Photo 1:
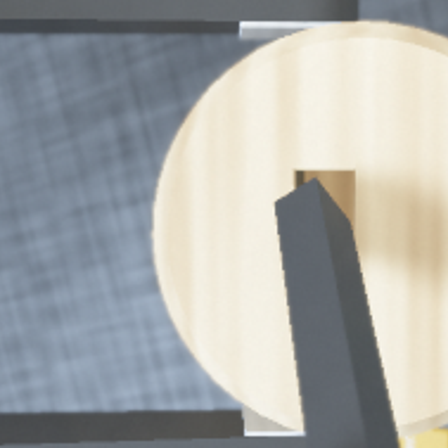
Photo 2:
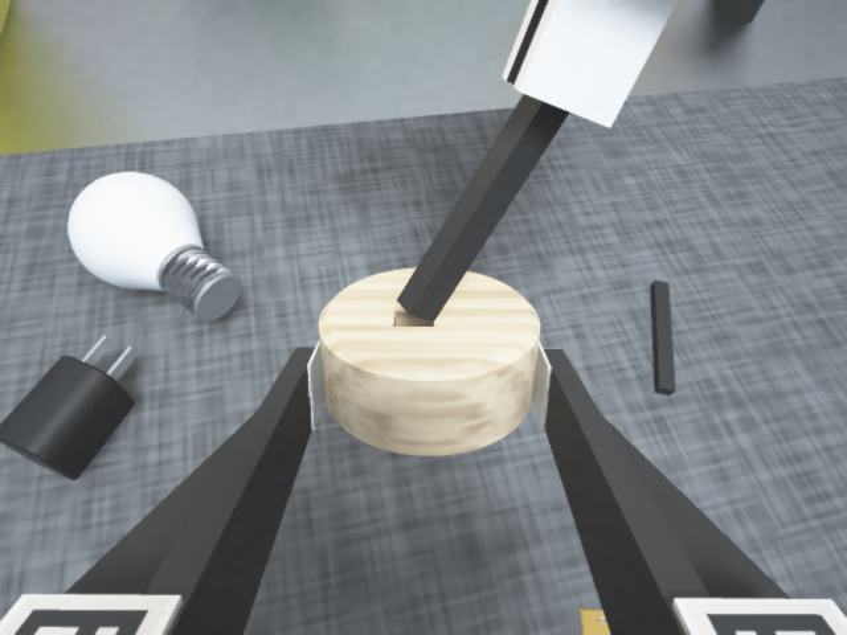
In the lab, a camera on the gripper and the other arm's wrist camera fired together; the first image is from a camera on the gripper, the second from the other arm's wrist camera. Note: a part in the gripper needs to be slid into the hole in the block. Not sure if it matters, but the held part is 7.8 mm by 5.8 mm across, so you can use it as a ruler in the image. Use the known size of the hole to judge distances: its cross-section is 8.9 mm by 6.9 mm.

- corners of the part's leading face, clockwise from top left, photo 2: (396, 300), (421, 307), (434, 322), (408, 314)
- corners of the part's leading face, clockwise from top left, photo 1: (273, 201), (315, 176), (350, 221), (309, 245)
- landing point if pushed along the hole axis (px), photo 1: (313, 210)
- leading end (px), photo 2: (415, 311)
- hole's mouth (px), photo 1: (324, 208)
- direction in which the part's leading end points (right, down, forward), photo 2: [-0.52, 0.81, 0.27]
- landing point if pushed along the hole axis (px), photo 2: (415, 321)
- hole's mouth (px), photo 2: (414, 318)
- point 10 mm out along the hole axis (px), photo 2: (413, 277)
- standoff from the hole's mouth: 2.5 mm

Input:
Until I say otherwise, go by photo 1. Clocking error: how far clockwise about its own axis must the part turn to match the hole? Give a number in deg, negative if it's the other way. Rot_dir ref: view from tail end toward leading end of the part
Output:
+33

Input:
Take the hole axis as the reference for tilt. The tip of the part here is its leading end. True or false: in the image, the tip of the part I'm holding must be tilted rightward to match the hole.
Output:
True

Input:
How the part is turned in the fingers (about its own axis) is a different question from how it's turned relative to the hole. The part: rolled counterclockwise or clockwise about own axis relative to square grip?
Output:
counterclockwise

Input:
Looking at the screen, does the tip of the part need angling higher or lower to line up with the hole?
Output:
Lower
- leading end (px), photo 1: (312, 211)

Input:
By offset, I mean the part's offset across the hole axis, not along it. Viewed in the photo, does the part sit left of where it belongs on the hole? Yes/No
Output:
Yes

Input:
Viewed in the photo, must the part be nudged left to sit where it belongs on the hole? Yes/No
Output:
No
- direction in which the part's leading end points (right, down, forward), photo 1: [-0.10, -0.60, 0.79]
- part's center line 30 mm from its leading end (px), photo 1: (343, 385)
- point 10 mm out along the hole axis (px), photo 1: (320, 212)
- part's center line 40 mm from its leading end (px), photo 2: (517, 150)

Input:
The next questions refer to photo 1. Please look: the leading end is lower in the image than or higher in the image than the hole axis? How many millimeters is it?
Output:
lower, 0.3 mm
